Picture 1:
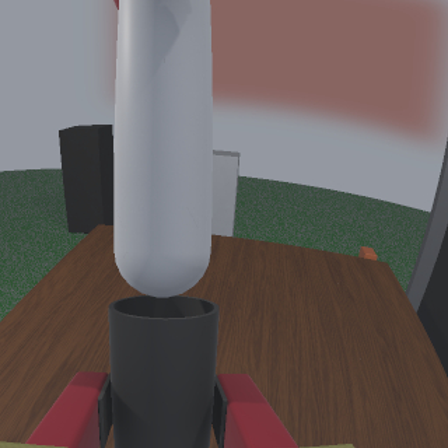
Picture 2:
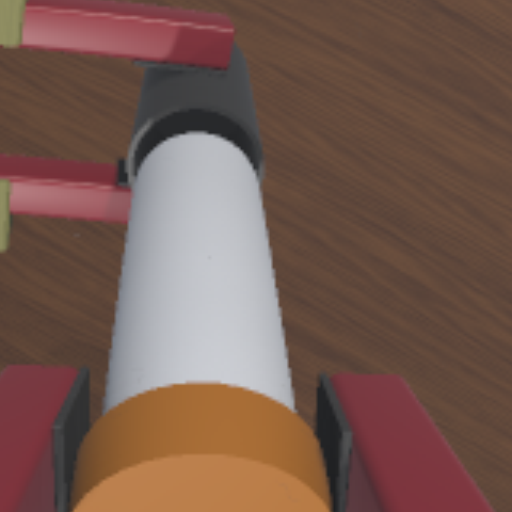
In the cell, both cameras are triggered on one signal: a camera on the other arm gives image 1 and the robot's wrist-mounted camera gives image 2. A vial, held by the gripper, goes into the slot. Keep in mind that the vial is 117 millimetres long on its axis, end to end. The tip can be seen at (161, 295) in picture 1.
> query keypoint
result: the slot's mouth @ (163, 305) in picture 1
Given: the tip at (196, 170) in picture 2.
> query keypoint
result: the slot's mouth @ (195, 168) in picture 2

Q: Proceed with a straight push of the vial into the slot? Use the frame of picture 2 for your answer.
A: Yes. It's lined up and straight, so slide it straight in.
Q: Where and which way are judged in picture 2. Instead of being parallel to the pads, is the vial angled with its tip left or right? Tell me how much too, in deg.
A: Left, 2°
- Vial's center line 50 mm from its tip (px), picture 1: (163, 129)
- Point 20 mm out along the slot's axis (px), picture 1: (164, 238)
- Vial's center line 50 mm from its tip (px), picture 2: (197, 278)
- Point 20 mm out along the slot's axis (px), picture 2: (195, 204)
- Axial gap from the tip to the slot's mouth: 2.9 mm
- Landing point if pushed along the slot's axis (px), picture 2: (196, 166)
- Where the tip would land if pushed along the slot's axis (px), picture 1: (161, 305)
